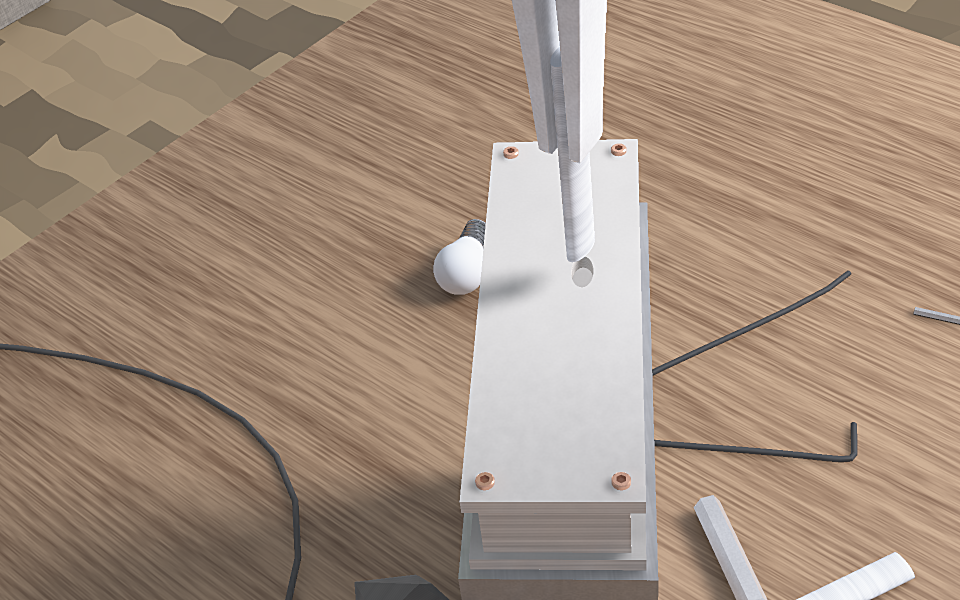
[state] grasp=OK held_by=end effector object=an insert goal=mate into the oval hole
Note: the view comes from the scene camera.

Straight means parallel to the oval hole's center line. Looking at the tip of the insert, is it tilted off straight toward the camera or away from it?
Away

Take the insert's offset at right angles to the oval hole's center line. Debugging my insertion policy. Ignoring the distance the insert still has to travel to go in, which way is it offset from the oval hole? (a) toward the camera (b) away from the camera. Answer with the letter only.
a

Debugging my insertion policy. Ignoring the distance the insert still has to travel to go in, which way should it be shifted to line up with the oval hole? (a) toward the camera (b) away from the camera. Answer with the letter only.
b

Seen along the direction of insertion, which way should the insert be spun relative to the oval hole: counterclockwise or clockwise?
It should be spun counterclockwise.

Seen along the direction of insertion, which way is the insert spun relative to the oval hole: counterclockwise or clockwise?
It's spun clockwise.

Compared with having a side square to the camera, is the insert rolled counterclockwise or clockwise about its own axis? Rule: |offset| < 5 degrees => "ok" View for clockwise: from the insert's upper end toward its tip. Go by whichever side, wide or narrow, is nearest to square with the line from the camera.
clockwise

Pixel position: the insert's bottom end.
(580, 247)

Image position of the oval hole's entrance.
(582, 271)

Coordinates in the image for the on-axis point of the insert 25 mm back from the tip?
(575, 175)

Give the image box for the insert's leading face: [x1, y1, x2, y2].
[566, 233, 594, 262]

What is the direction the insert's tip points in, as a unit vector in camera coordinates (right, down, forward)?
[0.10, 0.68, 0.73]

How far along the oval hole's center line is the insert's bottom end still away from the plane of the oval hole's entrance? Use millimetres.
9.7 mm

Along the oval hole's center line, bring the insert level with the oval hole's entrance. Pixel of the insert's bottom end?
(582, 275)

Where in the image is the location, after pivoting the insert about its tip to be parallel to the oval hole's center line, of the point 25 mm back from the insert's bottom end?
(577, 173)
